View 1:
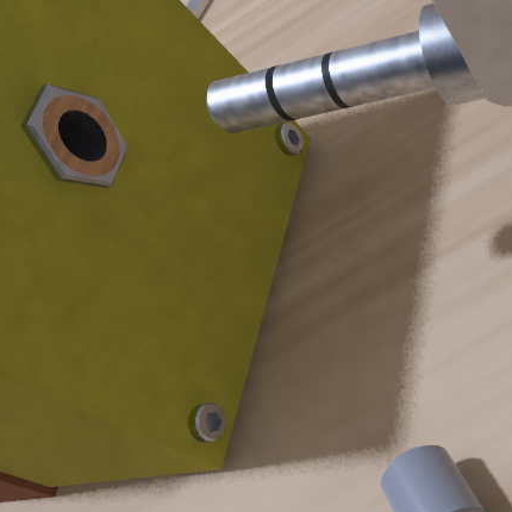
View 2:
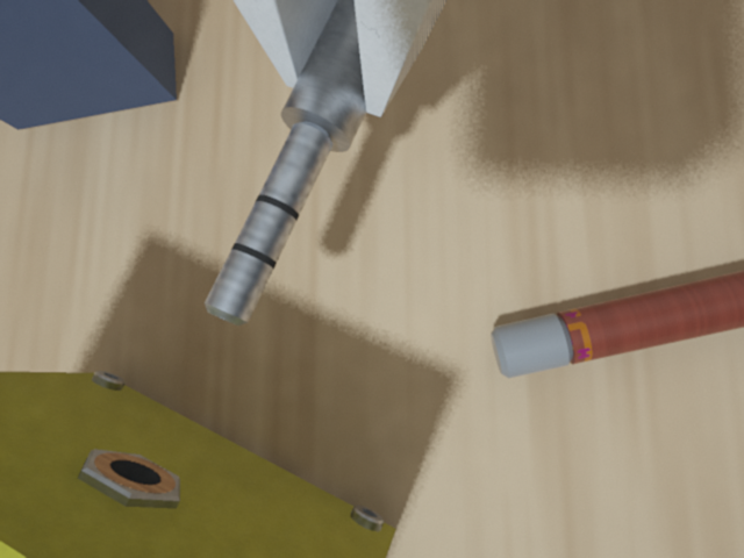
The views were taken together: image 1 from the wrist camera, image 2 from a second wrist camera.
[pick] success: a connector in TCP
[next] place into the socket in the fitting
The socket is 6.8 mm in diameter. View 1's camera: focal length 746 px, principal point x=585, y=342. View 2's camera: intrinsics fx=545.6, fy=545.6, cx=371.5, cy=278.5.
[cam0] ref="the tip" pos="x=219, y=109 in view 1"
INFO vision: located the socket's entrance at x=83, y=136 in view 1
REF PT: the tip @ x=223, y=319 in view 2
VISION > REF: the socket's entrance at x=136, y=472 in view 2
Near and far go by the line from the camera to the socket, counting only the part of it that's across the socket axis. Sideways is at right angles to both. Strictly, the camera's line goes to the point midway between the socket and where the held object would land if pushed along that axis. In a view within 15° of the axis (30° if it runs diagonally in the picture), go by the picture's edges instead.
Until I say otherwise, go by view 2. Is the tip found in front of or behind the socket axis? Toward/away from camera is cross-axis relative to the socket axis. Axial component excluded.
Behind
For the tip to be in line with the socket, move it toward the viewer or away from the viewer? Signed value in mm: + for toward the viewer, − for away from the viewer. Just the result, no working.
1
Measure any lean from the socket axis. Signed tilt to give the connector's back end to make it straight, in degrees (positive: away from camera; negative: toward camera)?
-5°
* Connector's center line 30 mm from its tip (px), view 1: x=441, y=56
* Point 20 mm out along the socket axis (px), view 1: x=200, y=100
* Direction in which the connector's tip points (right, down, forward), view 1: [-0.96, 0.13, 0.24]
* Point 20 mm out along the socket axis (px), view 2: x=205, y=330
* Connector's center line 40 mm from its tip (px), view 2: x=343, y=73
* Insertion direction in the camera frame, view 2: [-0.41, 0.90, -0.10]
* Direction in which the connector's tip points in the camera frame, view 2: [-0.40, 0.90, -0.19]
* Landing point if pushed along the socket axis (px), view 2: x=147, y=474
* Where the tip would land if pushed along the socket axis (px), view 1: x=88, y=148
